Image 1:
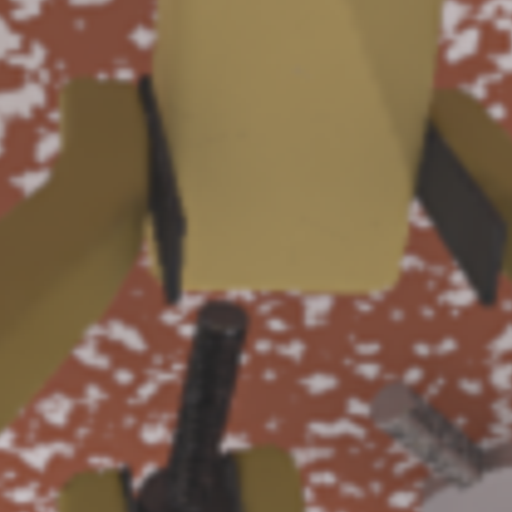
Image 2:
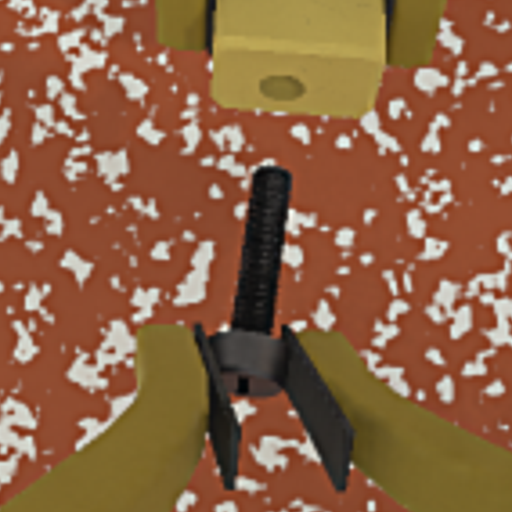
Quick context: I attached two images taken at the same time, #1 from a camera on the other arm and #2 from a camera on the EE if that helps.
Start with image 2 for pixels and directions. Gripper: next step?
Tilt the grasped screw's tail end 4.3 degrees to the right, pivoting on its leading end. Move the grasped screw 0.001 m to the right and 0.005 m toward the viewer. Then push it straight in.
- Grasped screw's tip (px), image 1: (224, 313)
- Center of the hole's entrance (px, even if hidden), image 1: (245, 243)
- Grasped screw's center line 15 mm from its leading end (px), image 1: (201, 419)
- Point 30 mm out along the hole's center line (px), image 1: (217, 468)
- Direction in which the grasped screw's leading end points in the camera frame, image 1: [0.12, -0.90, -0.43]
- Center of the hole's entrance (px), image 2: (281, 88)
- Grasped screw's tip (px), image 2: (273, 174)
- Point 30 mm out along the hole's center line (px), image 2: (273, 274)
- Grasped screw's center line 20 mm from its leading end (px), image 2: (255, 301)
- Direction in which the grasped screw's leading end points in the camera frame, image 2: [0.18, -0.92, 0.35]
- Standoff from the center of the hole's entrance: 0.012 m
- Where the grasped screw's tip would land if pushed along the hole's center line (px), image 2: (276, 106)
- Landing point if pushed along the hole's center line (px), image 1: (235, 219)
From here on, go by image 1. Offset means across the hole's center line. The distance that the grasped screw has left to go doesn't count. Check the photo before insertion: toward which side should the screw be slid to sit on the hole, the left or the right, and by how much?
The right, 1 mm
